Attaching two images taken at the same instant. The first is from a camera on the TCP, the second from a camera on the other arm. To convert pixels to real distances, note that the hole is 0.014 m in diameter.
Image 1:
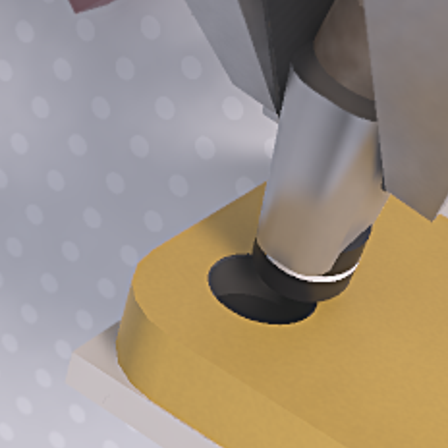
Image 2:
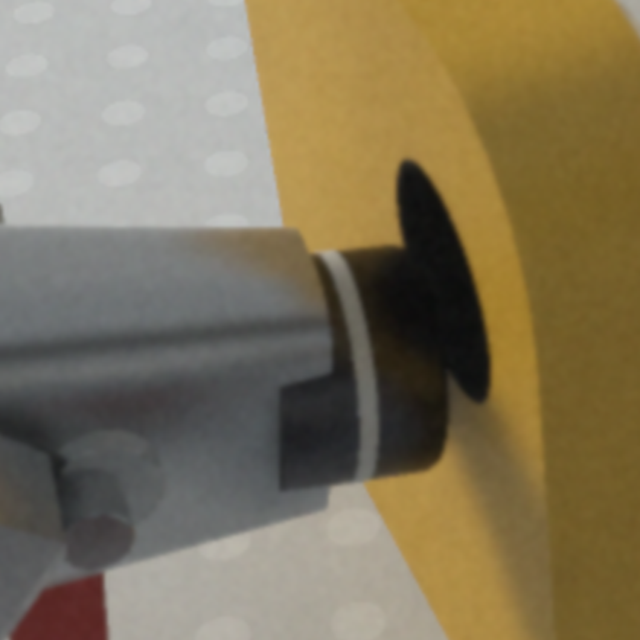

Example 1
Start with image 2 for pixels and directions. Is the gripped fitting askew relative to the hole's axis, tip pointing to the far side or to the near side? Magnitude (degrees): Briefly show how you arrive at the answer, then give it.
If it were straight, the gripped fitting would be seen about 77° from end-on
It's seen about 76° from end-on
Its back end leans 77 - 76 = 1° to the near side, so its tip points to the far side
Answer: Far side, 1°
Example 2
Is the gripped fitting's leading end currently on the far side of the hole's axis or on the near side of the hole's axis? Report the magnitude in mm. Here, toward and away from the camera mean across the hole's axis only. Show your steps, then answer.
Image 2: tip at (417,357), hole at (442,282)
Image 1: tip at (300,265), hole at (263,287)
Let g be the gap along the axis, d the offset away from image 2's camera, and s the offset downward in image 2
s ≈ 3.7 mm
In image 2 it looks 2.7 mm out along the axis: 0.97 g + 0.24 d = 2.7
In image 1 it looks 3.8 mm across the axis (right is positive): 0.95 d - 0.32 s = 3.8
Solving: g = 1.5 mm, d = 5.2 mm
Answer: Far side, 5.2 mm
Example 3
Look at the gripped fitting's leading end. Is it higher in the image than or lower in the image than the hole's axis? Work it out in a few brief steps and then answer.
Tip at (417,357), hole at (442,282)
Gap along the axis ≈ 1.5 mm
Pushed straight in, it lands at (441,349)
Its miss has a component of 63.8 px toward the bottom of the picture
Scale that way ≈ 17.23 px/mm
Offset = 63.8 / 17.23 = 3.7 mm
Answer: Lower
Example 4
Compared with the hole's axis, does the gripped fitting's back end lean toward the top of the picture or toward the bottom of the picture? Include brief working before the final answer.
Tip at (417,357)
20 mm back along its center line: (73,403)
If it were straight, that would be at (87,461)
The difference has a component of 58.9 px toward the top of the picture
At about 17.83 px/mm, that's 58.9 / 17.83 = 3.3 mm
Its back end leans asin(3.3 / 20) = 9° that way, so its tip points toward the bottom of the picture
Answer: Up
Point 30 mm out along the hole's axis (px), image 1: (328,87)
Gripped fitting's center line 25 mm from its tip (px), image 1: (357,122)
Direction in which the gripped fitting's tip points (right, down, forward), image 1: [-0.33, 0.75, 0.58]
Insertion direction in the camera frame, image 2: [0.90, -0.31, 0.30]
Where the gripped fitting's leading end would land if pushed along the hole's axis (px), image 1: (297,274)
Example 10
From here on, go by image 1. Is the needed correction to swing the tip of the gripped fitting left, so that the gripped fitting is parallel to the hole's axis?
No
